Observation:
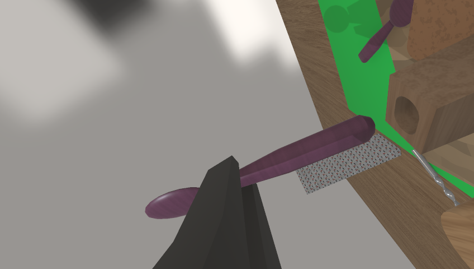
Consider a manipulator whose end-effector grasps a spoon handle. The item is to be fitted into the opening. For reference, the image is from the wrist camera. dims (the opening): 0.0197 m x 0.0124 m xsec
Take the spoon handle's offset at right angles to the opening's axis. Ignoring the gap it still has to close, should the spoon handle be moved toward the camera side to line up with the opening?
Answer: Yes
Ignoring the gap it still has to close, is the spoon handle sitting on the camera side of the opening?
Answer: No
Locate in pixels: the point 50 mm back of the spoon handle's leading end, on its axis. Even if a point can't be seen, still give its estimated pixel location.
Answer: (275, 164)
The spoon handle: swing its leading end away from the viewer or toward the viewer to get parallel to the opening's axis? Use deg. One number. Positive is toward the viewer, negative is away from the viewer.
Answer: -1
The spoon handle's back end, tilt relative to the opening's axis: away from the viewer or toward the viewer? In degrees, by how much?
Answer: away, 1°
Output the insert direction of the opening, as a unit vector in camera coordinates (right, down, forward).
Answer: [0.88, -0.44, -0.17]
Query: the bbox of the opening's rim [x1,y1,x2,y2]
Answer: [394, 96, 419, 134]
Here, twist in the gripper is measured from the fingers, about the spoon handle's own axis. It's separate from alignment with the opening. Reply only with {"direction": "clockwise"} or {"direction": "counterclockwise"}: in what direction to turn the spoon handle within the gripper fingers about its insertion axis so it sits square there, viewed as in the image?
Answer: {"direction": "counterclockwise"}
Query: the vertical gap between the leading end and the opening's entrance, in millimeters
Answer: 8.3 mm
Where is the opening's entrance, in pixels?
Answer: (405, 116)
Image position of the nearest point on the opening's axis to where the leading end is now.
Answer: (385, 124)
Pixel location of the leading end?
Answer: (371, 125)
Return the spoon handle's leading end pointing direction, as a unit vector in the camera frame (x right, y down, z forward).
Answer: [0.89, -0.41, -0.20]
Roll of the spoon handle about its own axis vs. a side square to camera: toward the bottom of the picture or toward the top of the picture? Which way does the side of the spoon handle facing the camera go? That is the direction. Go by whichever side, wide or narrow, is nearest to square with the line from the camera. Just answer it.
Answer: up
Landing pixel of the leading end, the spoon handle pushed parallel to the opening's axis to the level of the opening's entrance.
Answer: (388, 117)
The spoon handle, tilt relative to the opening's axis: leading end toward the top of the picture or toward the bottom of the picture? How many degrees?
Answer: down, 2°
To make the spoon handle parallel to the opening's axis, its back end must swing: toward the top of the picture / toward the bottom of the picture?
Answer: down
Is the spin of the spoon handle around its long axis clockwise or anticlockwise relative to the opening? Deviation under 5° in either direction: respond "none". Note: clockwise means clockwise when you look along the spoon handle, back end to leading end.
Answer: none
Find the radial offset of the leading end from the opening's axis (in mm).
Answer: 13.4 mm
